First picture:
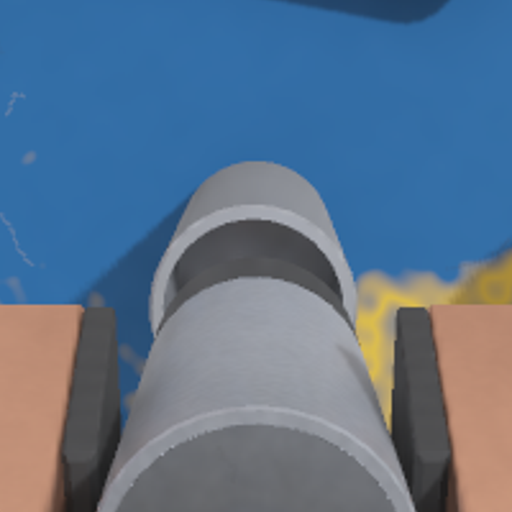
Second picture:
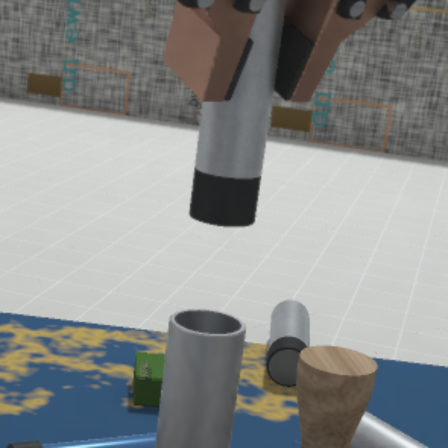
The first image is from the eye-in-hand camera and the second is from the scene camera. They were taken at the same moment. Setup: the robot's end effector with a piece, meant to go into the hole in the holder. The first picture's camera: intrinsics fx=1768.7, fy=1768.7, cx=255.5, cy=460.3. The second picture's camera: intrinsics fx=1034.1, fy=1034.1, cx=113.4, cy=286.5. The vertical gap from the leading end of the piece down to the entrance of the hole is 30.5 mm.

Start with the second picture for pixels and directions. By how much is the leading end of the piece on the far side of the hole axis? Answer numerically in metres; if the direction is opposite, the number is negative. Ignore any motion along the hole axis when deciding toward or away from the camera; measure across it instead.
0.000
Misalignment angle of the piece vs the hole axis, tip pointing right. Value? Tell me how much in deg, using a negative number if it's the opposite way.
0
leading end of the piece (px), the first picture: (256,358)
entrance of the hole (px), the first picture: (253,309)
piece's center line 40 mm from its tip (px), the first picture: (256,464)
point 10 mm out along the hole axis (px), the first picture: (252,324)
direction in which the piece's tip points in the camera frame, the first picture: [0.00, -0.23, 0.97]
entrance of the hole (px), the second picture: (207,321)
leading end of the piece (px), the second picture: (221,218)
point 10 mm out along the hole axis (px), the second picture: (211,288)
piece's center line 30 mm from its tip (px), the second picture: (235,110)
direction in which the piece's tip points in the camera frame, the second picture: [-0.09, 0.94, 0.32]
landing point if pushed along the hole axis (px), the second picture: (208,321)
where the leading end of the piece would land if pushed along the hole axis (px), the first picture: (257,309)
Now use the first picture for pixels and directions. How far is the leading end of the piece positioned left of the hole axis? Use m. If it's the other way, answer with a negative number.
0.000
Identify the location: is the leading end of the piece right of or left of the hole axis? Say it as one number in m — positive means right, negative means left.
0.000
